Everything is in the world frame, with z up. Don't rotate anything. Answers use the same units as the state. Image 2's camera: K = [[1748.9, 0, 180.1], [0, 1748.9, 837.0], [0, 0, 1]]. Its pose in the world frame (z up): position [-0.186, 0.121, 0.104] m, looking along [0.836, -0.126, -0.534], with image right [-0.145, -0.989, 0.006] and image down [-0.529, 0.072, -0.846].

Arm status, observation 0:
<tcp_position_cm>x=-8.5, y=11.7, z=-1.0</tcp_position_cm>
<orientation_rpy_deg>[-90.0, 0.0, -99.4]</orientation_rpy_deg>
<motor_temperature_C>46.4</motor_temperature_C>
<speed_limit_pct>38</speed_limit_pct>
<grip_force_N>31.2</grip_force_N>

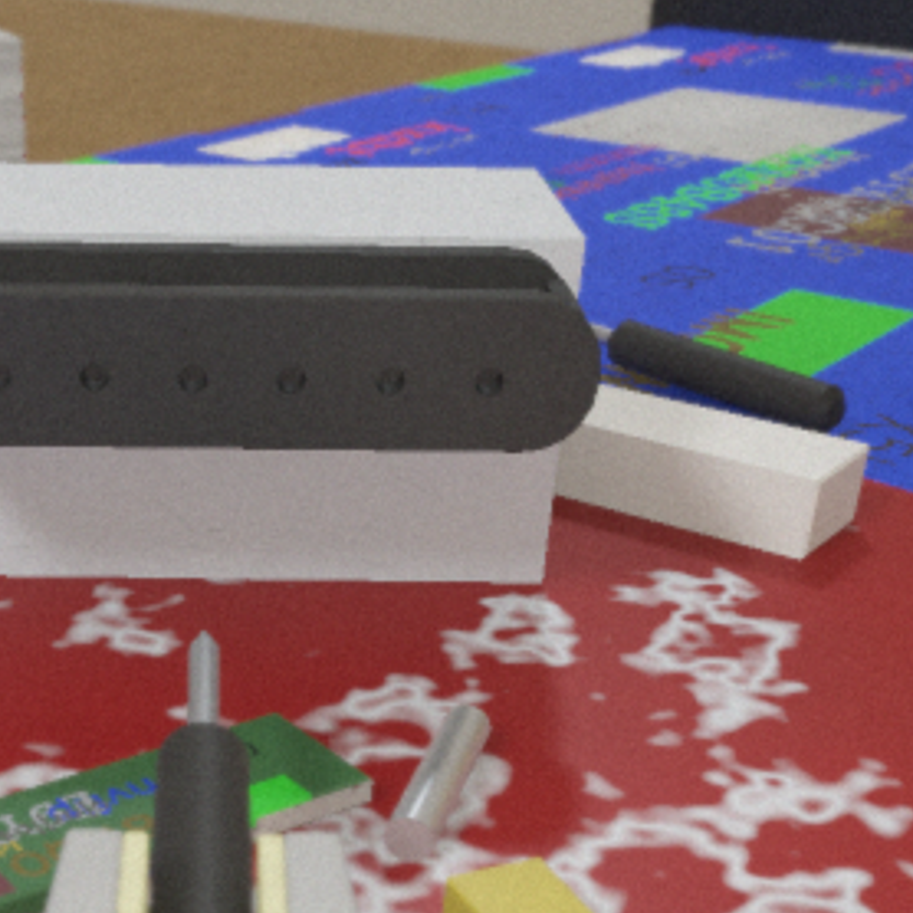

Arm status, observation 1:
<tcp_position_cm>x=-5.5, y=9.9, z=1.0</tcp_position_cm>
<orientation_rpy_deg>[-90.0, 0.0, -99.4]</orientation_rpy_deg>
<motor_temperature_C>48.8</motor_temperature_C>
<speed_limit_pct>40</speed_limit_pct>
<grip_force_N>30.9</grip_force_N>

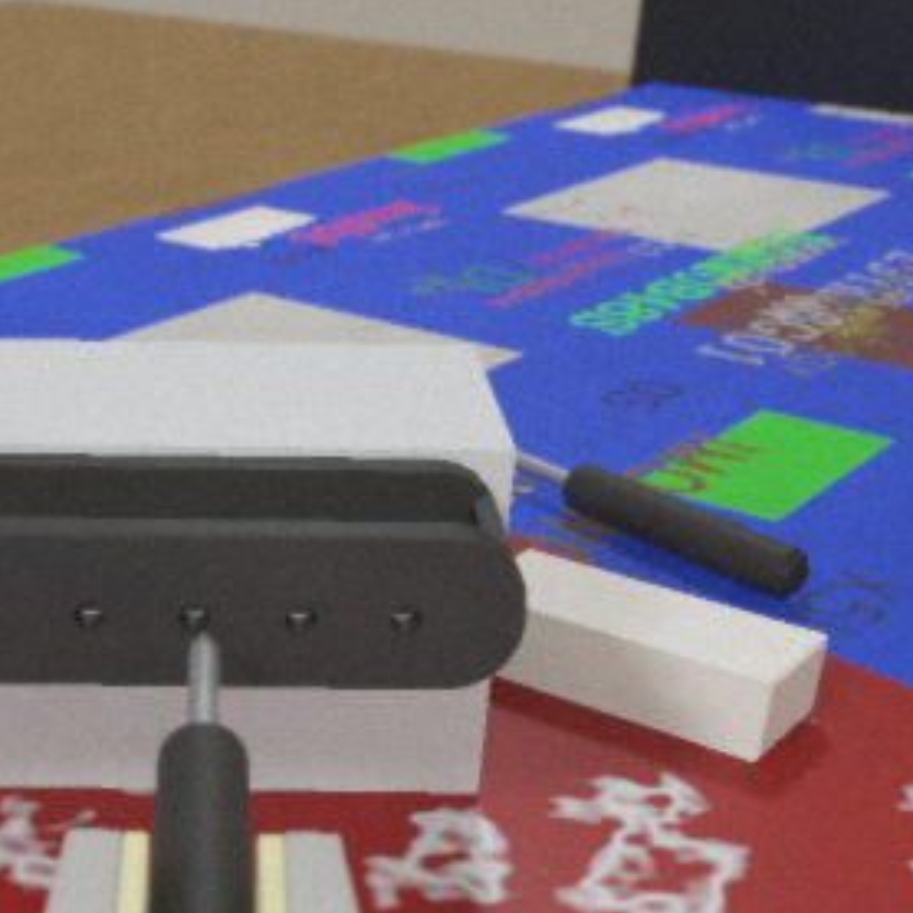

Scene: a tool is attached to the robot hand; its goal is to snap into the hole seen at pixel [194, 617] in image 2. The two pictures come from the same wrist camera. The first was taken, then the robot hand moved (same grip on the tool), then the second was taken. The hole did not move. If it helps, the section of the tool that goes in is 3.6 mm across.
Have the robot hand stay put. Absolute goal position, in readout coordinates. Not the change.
x=-5.5, y=9.9, z=1.0

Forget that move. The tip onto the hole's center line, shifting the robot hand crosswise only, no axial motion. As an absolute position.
x=-5.5, y=10.0, z=1.1

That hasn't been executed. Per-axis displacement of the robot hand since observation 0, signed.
x=3.0, y=-1.8, z=2.0
